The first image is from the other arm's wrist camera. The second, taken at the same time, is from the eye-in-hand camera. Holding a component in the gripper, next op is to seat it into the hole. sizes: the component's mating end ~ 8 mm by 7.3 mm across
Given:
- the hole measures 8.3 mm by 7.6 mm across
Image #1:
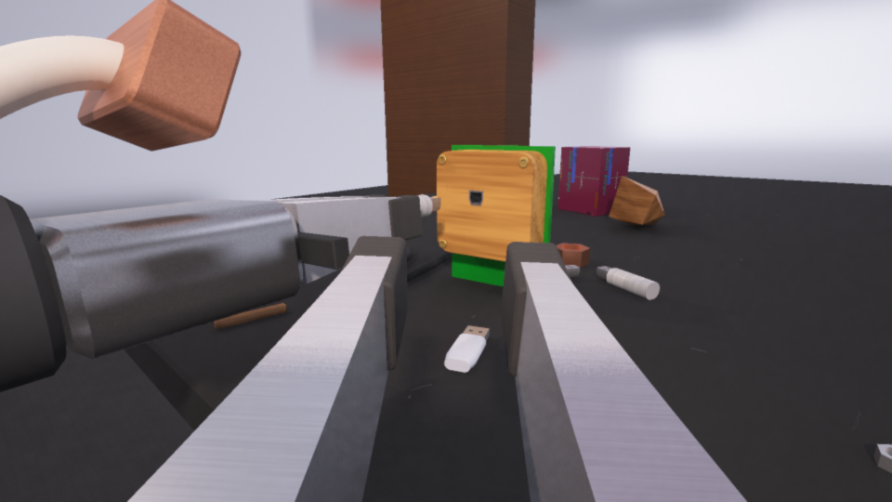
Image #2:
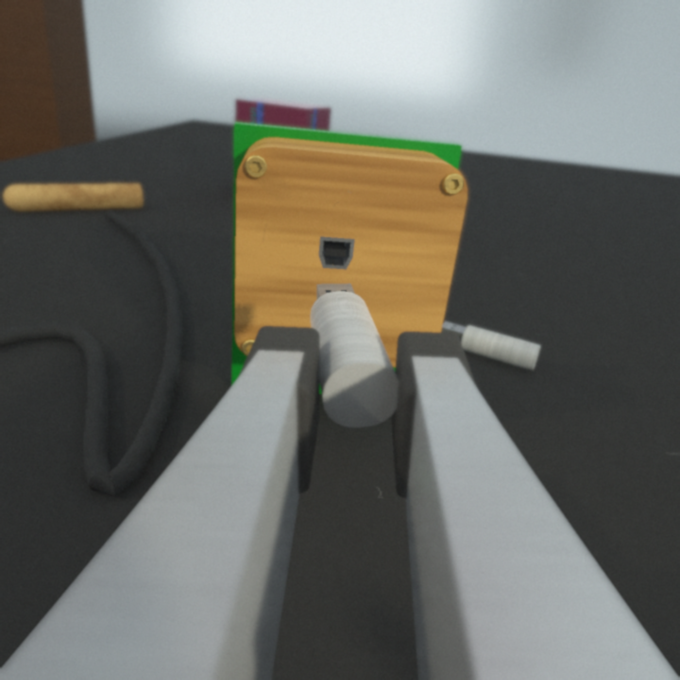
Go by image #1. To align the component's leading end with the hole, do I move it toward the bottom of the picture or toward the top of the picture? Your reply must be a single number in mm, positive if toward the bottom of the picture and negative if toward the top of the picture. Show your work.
Tip at (435, 203), hole at (475, 198)
Gap along the axis ≈ 41.2 mm
Pushed straight in, it lands at (470, 194)
Its miss has a component of 4.4 px toward the top of the picture
Scale that way ≈ 1.55 px/mm
Offset = 4.4 / 1.55 = 2.8 mm
Answer: +2.8
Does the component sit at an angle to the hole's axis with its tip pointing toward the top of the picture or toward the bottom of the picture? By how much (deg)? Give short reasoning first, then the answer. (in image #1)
Tip at (435, 203)
10 mm back along its center line: (425, 205)
If it were straight, that would be at (425, 206)
The difference has a component of 0.8 px toward the top of the picture
At about 1.82 px/mm, that's 0.8 / 1.82 = 0.4 mm
Its rear end leans asin(0.4 / 10) = 2° that way, so its tip points toward the bottom of the picture
Answer: down, 2°
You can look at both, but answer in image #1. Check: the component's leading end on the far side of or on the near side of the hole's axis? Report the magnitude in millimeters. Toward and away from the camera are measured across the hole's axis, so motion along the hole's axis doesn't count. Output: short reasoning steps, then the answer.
Image #1: tip at (435, 203), hole at (475, 198)
Image #2: tip at (333, 298), hole at (336, 253)
Let g be the gap along the axis, d the offset away from image #1's camera, and s the offset downward in image #1
s ≈ -2.8 mm
In image #1 it looks 23.2 mm out along the axis: 0.5 g + 0.87 d + 0.01 s = 23.2
In image #2 it looks -3.1 mm across the axis (right is positive): -1.0 d - 0.04 s = -3.1
Solving: g = 40.9 mm, d = 3.2 mm
Answer: far side, 3.2 mm
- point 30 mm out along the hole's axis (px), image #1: (451, 204)
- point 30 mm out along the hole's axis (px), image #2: (344, 288)
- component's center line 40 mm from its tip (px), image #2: (356, 376)
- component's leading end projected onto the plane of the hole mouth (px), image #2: (323, 246)
